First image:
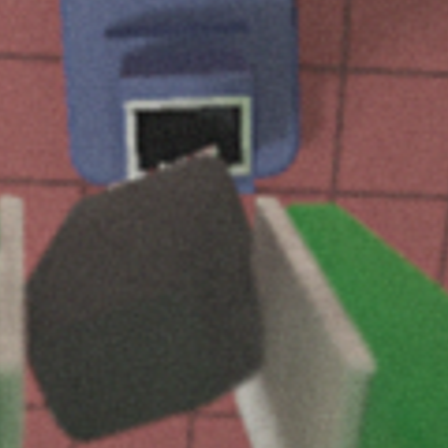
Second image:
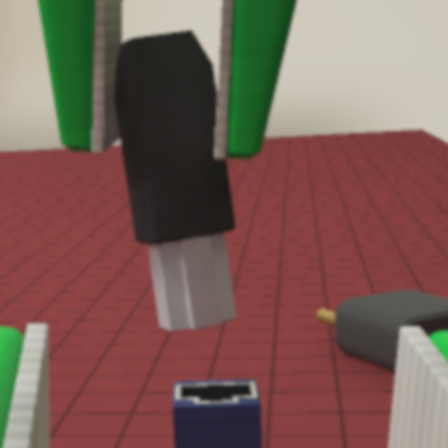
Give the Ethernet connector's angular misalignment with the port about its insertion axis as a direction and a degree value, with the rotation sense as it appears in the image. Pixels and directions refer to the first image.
anticlockwise 19.2 deg
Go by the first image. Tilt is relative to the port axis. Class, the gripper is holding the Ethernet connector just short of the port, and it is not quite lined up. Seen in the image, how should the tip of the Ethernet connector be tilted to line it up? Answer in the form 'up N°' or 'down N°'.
up 3.6°
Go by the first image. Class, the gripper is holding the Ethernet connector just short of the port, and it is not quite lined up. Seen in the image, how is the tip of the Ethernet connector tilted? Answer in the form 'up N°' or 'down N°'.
down 3.6°
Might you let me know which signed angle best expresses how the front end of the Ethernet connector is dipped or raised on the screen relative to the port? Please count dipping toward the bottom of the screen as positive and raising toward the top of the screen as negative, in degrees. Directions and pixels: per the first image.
+3.6°
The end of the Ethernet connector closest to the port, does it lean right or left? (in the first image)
It leans right.
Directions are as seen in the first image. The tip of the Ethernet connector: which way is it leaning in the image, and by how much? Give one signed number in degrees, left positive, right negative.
-5.8°
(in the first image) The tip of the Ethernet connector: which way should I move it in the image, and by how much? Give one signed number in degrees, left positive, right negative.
5.8°
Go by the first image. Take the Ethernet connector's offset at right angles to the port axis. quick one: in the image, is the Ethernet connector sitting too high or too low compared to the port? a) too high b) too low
b
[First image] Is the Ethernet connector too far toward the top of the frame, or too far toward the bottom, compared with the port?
Too far toward the bottom
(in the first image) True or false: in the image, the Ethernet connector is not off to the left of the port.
False
